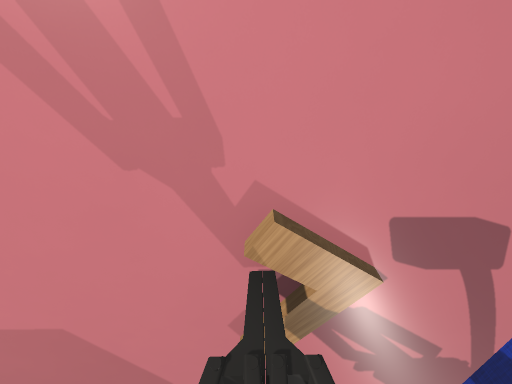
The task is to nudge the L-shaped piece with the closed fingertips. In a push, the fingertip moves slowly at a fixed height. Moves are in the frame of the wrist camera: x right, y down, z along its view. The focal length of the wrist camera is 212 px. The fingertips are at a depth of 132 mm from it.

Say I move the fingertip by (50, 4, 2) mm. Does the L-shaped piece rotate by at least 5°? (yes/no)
yes

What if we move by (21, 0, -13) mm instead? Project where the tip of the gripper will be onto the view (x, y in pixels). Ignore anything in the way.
(300, 286)

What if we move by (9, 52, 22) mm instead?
(274, 336)

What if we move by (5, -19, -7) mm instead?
(271, 249)
